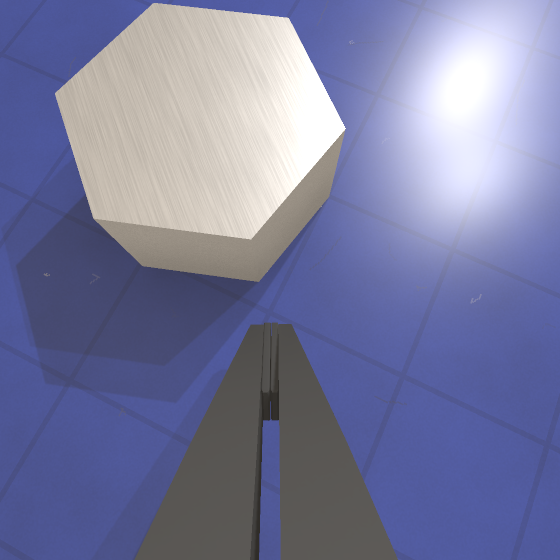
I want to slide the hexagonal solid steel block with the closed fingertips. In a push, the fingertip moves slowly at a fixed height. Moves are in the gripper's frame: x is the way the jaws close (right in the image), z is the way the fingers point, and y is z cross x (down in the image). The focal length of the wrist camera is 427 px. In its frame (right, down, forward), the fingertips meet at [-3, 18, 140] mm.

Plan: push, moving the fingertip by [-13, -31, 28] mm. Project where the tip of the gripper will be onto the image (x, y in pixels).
[232, 218]

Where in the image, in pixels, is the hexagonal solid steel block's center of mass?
[209, 151]

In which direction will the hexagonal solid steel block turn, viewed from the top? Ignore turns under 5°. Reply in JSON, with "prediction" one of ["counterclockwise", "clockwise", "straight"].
{"prediction": "straight"}
